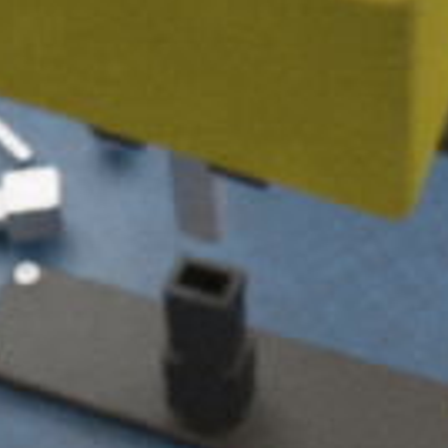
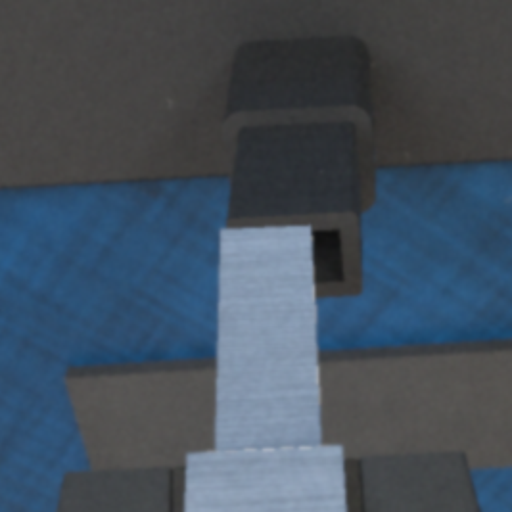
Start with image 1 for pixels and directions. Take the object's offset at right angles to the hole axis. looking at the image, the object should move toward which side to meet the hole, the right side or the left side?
the left side
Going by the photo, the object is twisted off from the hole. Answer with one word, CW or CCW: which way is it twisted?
CW
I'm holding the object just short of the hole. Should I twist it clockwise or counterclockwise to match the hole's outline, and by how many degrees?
Counterclockwise, 2 degrees.
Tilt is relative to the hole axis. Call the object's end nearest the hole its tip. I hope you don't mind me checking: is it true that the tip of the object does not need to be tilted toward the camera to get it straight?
No
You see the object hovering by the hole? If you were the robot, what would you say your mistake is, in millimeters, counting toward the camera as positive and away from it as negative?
-6.6 mm
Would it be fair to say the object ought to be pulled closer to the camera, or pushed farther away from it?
pulled
